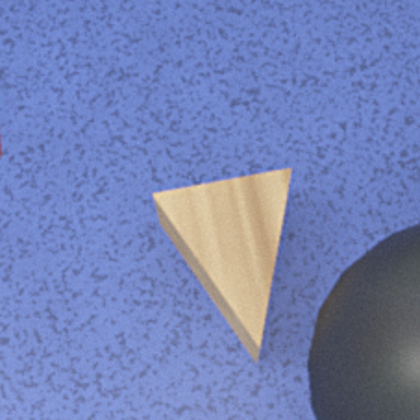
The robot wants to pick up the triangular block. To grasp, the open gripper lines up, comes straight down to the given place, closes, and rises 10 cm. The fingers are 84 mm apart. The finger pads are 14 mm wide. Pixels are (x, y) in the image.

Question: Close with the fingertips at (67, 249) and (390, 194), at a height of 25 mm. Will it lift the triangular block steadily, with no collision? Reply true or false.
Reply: false
